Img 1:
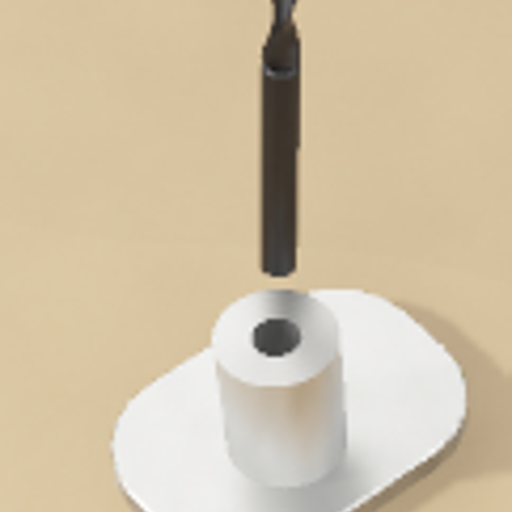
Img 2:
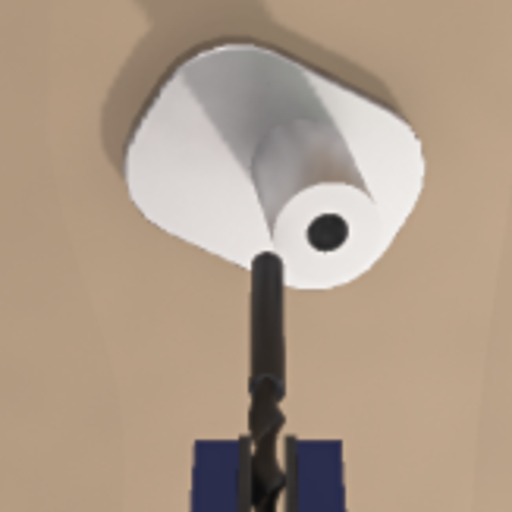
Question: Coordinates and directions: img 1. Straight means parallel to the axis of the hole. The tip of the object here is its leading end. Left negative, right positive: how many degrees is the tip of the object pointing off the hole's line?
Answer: -5°
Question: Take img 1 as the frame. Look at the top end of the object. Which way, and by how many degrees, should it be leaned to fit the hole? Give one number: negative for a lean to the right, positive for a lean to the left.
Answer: +5°
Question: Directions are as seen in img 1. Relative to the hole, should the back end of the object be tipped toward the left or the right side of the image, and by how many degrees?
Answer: Toward the left side, 5 degrees
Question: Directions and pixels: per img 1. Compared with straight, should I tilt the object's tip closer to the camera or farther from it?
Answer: Farther from the camera.
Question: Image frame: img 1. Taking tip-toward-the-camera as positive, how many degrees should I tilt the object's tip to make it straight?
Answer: -8 degrees
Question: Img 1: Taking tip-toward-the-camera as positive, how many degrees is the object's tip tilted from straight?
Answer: 8 degrees
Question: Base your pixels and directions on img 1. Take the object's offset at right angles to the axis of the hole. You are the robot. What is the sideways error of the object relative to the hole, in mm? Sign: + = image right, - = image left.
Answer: +0.9 mm
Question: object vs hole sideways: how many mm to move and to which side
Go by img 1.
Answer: 0.9 mm, left
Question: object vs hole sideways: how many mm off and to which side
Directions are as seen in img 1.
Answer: 0.9 mm, right
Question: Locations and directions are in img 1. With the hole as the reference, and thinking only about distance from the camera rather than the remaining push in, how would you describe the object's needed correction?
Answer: Closer to the camera
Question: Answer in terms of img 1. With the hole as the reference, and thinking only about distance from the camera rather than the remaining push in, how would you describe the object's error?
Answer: Further from the camera than the target
